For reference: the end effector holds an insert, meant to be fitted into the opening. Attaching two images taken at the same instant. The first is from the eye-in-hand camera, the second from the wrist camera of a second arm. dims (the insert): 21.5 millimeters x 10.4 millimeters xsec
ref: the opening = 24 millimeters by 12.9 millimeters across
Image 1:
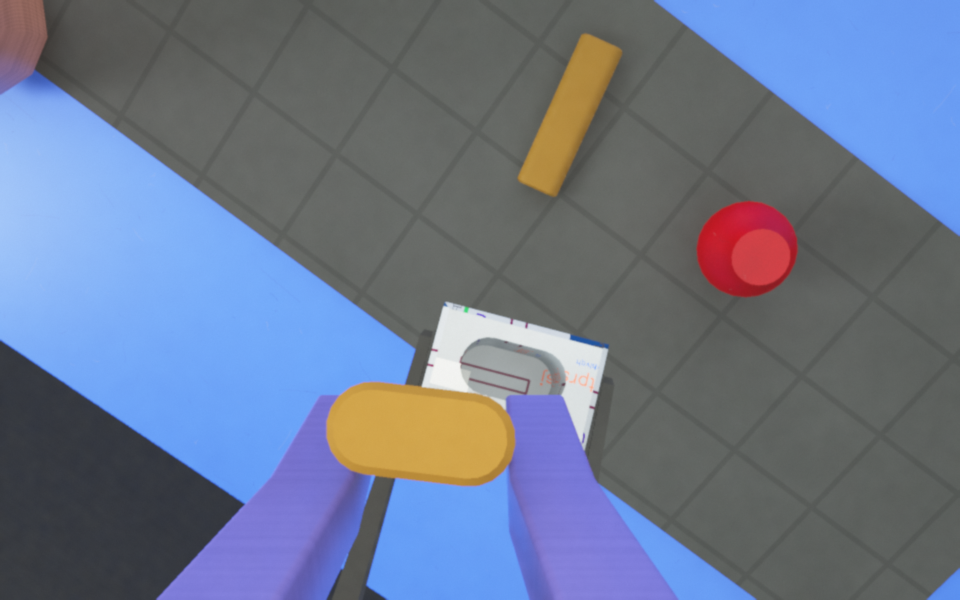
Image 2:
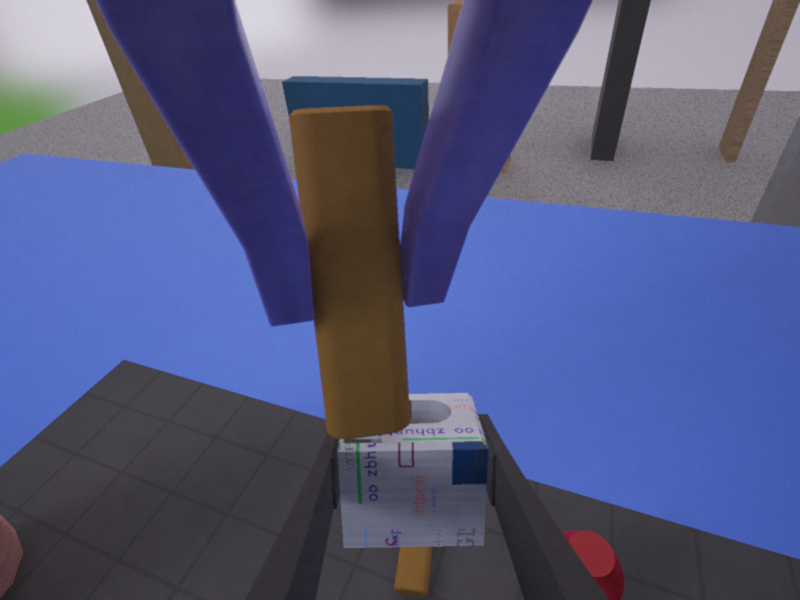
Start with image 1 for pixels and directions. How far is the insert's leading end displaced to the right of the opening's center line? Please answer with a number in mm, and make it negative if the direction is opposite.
-13.8

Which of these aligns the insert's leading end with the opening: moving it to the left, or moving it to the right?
right

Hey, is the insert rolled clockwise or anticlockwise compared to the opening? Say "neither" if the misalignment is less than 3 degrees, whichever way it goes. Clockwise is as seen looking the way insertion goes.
anticlockwise

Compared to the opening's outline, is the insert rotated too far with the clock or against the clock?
against

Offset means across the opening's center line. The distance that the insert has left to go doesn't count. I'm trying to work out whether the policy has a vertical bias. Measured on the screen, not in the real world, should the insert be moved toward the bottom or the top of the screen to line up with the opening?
Top

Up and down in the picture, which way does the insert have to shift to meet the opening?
Up

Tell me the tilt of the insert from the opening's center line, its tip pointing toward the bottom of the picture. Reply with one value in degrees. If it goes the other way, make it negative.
1

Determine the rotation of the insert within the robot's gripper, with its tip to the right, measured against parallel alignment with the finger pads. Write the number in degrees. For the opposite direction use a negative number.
0

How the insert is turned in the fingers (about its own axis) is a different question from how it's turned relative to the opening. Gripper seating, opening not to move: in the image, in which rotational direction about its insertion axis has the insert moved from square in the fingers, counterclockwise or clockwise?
Clockwise

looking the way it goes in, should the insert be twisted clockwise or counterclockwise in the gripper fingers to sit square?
counterclockwise

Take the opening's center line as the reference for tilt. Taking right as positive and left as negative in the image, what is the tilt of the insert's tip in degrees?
2°

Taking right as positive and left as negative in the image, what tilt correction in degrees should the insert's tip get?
-2°
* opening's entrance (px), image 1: [513, 372]
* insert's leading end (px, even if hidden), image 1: [450, 422]
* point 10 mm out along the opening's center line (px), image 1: [517, 370]
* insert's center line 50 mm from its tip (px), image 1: [435, 428]
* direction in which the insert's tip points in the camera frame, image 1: [0.00, 0.16, 0.99]
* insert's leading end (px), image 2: [369, 427]
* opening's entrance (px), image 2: [409, 411]
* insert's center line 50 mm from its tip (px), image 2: [351, 232]
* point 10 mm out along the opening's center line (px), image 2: [409, 380]
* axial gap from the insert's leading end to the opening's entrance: 4.0 mm
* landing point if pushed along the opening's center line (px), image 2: [369, 440]
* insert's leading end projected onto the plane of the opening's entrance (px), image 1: [450, 421]

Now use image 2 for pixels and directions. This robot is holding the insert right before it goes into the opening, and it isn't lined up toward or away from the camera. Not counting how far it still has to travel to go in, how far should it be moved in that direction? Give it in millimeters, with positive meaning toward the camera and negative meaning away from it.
-13.6 mm

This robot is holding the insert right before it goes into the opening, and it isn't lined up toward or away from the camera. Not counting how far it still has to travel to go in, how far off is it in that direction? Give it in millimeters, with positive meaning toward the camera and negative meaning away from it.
+13.6 mm
